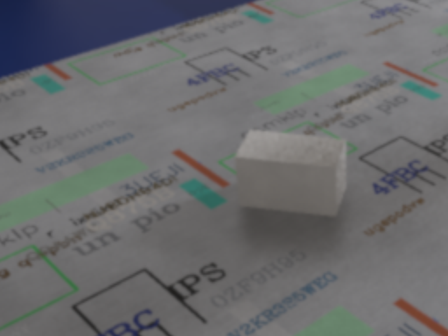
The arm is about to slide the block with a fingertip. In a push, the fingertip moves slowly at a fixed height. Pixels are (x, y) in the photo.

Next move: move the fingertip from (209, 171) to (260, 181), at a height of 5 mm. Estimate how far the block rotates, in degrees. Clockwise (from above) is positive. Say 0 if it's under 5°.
0
